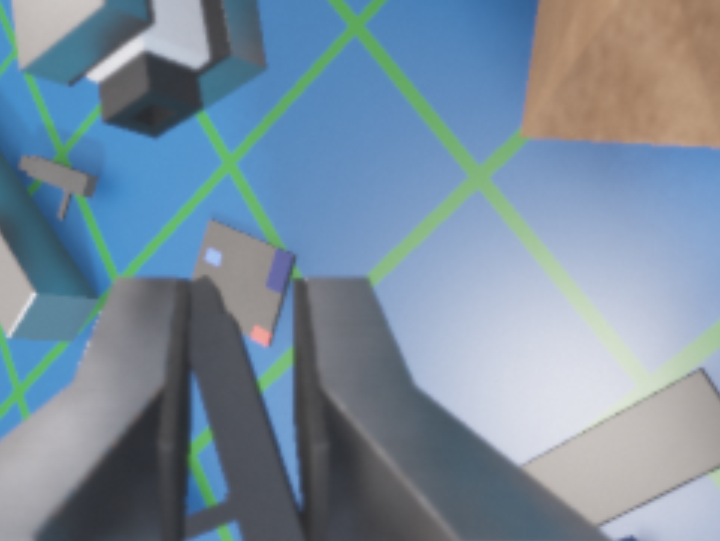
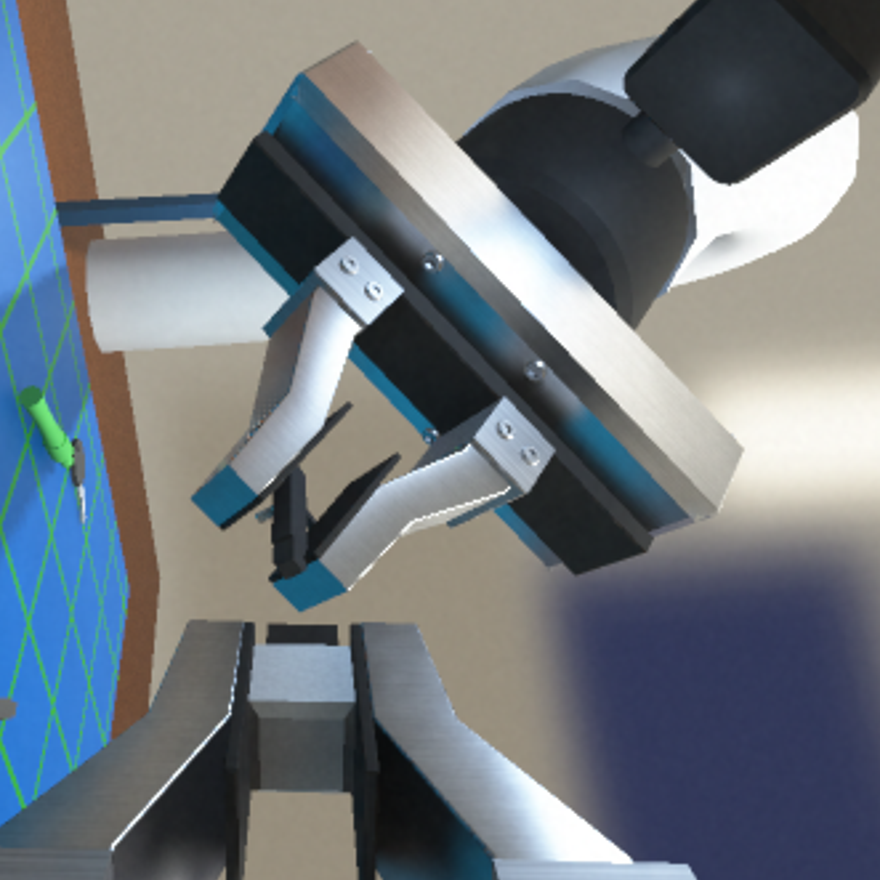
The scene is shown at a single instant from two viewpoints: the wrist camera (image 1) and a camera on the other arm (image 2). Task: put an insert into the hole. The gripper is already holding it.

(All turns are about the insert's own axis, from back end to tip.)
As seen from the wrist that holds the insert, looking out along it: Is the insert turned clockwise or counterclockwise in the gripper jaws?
counterclockwise
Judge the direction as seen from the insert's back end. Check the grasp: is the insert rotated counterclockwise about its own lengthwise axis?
yes
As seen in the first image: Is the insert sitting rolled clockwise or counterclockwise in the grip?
counterclockwise
